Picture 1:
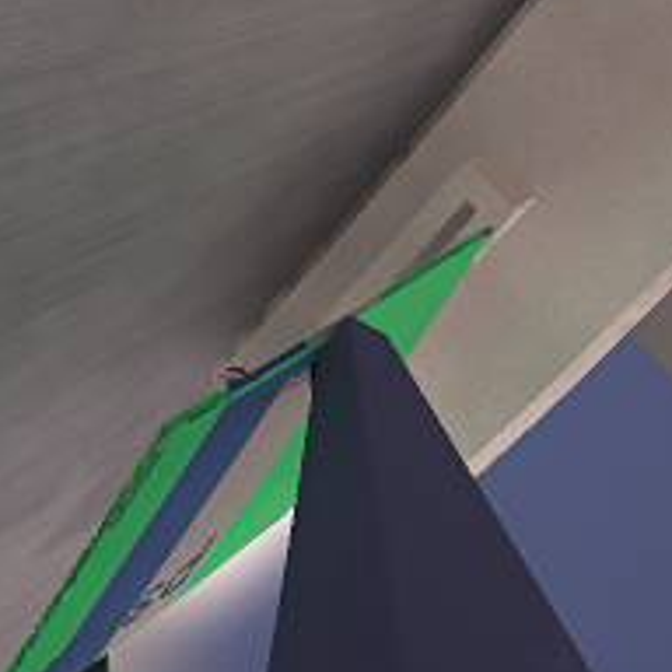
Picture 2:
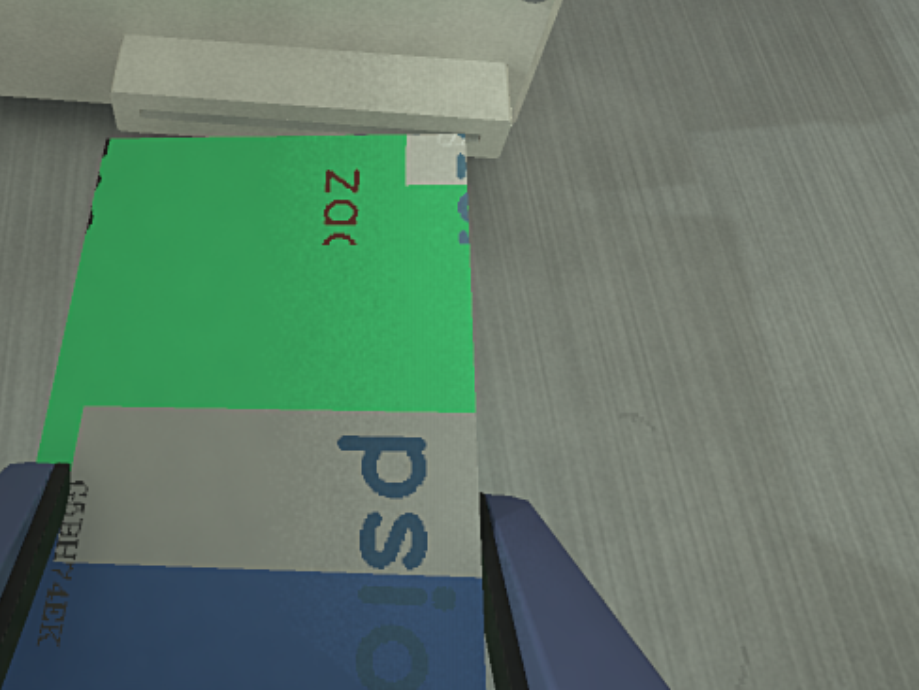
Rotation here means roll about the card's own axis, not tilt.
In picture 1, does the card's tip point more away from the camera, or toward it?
away
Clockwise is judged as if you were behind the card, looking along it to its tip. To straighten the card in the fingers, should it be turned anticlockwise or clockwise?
clockwise
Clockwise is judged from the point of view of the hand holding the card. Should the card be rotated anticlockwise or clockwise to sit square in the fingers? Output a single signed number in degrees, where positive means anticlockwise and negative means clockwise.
-10
